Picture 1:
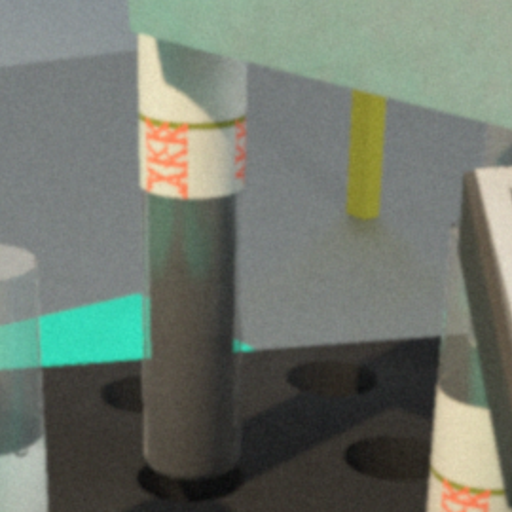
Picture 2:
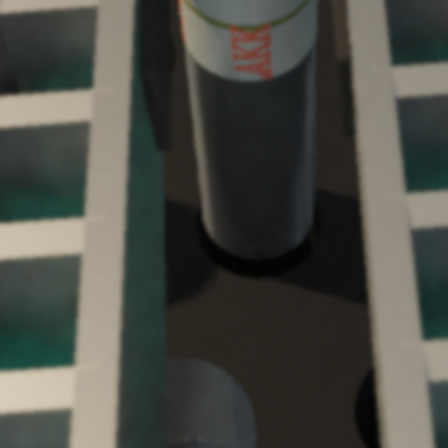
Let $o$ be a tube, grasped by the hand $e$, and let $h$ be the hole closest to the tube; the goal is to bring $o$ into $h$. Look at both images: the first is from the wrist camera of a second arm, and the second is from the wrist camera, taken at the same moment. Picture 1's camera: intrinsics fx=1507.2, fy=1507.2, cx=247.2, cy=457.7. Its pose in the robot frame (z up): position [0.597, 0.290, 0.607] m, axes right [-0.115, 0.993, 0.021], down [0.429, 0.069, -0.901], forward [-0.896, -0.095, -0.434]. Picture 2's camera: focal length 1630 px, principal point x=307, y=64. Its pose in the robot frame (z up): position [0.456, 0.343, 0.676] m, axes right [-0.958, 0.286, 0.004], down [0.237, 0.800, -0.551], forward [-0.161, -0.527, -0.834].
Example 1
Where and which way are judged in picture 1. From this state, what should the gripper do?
It's lined up and straight, so slide it straight in.
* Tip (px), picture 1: x=192, y=460
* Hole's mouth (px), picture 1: x=190, y=477
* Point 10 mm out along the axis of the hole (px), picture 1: x=190, y=400
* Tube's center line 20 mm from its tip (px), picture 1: x=192, y=301
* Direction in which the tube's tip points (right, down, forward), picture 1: [-0.02, 0.90, 0.43]
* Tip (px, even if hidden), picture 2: x=258, y=213
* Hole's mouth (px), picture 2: x=258, y=222
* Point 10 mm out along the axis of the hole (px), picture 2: x=256, y=174
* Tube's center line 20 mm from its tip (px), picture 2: x=253, y=109
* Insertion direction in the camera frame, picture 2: [0.00, 0.55, 0.83]
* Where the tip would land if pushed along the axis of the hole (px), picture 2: x=259, y=224
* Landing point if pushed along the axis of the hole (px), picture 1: x=192, y=477
